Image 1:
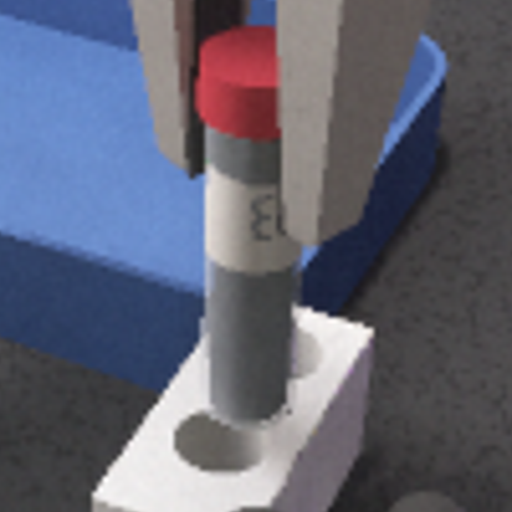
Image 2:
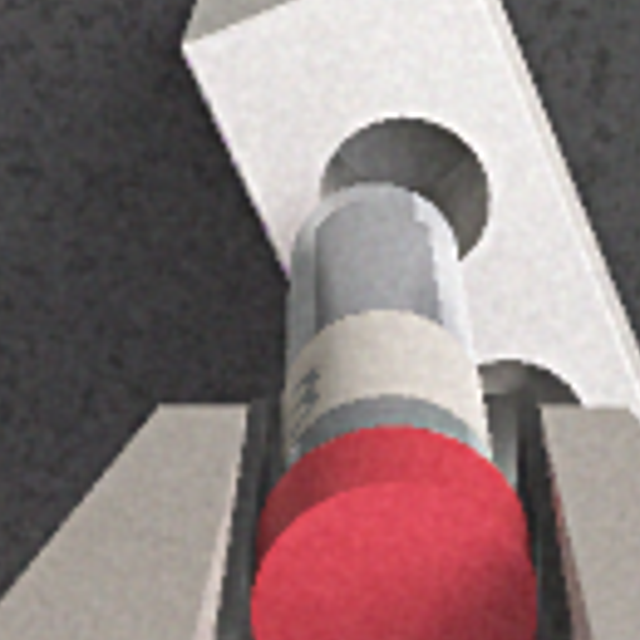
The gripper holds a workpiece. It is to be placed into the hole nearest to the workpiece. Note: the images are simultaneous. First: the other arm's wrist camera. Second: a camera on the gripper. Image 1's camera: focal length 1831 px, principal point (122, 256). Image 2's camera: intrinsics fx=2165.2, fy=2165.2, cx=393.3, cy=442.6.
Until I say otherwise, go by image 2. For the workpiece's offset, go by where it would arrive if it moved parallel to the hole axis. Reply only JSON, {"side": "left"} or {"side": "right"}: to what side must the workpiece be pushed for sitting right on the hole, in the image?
{"side": "right"}

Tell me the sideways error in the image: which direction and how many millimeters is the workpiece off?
Left, 3 mm

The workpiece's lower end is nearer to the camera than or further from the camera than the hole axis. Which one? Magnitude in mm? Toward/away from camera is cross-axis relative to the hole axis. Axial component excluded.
Further, 3 mm

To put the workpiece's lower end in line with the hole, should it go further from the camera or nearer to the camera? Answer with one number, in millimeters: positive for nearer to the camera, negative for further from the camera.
3

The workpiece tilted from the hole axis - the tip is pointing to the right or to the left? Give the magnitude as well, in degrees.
Left, 2°
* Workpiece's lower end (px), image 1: (247, 404)
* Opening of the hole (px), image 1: (221, 441)
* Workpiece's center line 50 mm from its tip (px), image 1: (258, 146)
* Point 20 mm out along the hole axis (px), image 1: (226, 349)
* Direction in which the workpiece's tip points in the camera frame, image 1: [0.01, 0.81, 0.58]
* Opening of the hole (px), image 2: (404, 200)
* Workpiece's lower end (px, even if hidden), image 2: (374, 260)
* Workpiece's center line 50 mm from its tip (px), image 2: (389, 505)
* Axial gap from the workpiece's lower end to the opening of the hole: 8 mm
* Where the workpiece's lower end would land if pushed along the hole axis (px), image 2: (375, 230)
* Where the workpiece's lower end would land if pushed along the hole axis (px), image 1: (244, 441)
